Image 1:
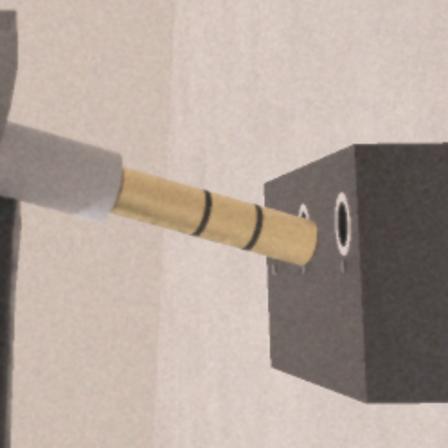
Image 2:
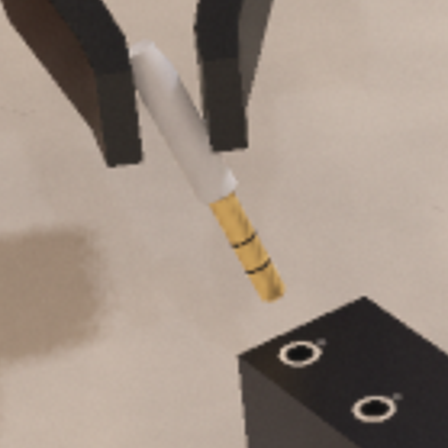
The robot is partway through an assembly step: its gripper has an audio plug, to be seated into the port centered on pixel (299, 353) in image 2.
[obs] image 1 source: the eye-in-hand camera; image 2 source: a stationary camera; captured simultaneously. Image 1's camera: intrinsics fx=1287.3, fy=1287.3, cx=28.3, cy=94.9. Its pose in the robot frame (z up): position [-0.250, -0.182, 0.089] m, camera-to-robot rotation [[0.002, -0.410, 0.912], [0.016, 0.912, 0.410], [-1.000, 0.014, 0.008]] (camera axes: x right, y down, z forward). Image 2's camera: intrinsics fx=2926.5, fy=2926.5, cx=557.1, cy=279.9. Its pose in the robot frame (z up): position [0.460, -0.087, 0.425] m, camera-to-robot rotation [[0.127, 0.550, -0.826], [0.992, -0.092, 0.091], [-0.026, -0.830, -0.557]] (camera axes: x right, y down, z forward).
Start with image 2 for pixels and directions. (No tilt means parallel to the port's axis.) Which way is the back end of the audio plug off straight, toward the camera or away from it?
Away from the camera, by 5°.

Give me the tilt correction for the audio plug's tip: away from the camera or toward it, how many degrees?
Away from the camera, 5°

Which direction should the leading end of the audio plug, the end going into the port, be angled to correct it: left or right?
left

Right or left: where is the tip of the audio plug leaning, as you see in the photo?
right

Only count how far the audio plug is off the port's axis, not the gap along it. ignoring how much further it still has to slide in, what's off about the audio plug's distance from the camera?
it's too far

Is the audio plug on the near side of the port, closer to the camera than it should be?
No
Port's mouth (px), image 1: (342, 224)
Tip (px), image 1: (311, 244)
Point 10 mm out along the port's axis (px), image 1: (274, 224)
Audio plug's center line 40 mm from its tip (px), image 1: (37, 167)
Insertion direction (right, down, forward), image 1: [1.00, -0.01, -0.01]
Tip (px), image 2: (275, 296)
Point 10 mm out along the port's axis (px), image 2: (296, 317)
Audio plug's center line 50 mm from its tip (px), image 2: (177, 118)
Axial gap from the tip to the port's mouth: 7.5 mm
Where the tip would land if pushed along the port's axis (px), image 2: (277, 323)
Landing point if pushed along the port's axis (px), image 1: (366, 243)

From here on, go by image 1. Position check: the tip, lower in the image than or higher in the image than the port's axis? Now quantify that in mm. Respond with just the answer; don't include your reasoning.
Lower, 2.8 mm

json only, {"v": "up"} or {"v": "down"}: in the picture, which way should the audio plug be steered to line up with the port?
{"v": "up"}
